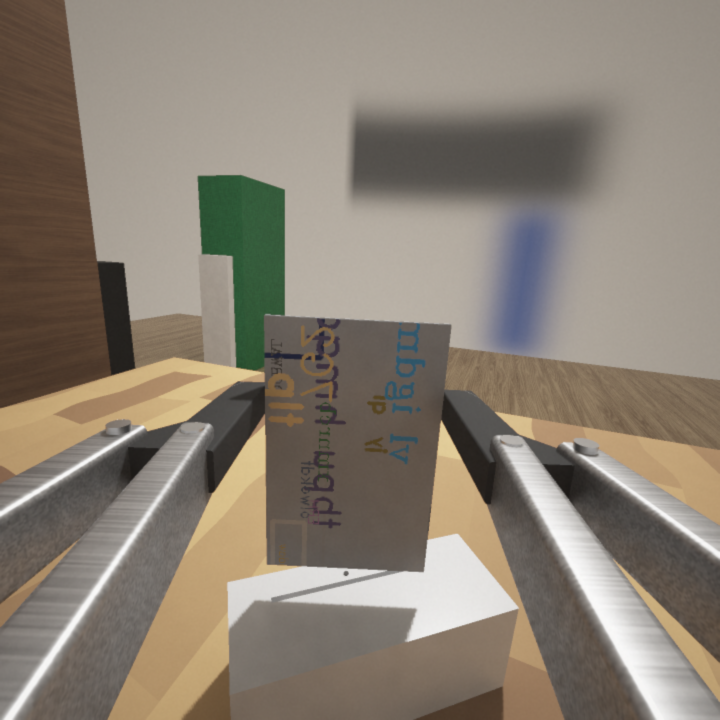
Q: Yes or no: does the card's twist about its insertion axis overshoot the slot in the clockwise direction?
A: Yes

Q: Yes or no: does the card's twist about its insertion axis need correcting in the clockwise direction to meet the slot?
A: No

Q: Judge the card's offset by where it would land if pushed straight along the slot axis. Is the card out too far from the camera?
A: No

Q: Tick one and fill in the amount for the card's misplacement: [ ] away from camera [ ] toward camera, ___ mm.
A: Toward camera, 3.9 mm

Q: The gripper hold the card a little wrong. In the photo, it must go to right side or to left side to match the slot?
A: Right side

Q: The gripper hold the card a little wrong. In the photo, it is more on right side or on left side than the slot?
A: Left side

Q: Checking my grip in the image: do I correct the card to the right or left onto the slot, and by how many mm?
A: Right, 1.6 mm
